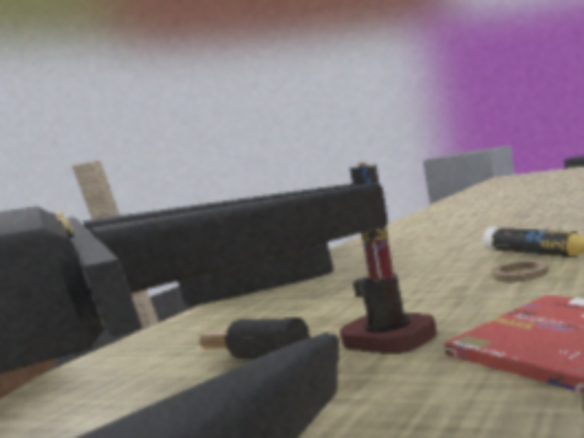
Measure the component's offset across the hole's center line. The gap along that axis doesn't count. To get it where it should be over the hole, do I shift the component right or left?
left
